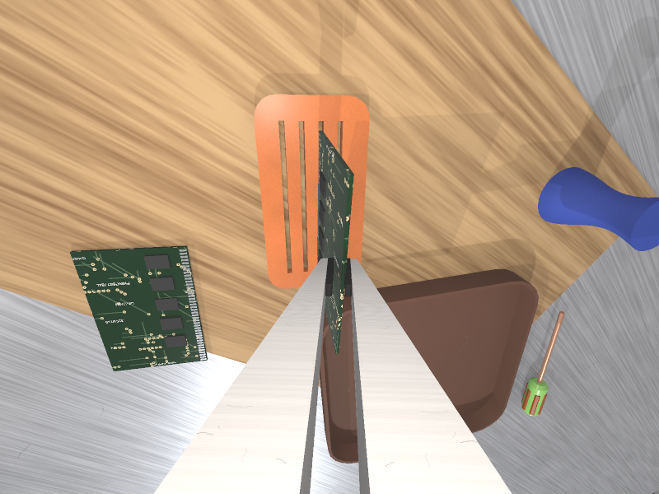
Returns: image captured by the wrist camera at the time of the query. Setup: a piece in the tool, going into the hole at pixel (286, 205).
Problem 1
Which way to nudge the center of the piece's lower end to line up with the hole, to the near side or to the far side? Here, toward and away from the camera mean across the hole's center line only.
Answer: near side
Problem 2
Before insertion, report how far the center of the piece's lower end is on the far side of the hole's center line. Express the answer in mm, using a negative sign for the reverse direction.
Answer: 7
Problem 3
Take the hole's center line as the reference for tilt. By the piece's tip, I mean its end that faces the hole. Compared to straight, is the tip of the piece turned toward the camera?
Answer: Yes
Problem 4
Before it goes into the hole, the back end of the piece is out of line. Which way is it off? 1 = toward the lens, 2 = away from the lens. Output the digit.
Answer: 2
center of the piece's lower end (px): [319, 213]
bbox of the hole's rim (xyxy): [278, 122, 292, 272]
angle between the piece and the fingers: 17°
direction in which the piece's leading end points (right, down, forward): [-0.20, -0.54, 0.82]
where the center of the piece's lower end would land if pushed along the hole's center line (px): [316, 207]
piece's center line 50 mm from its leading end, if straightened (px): [340, 258]
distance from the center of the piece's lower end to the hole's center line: 17 mm
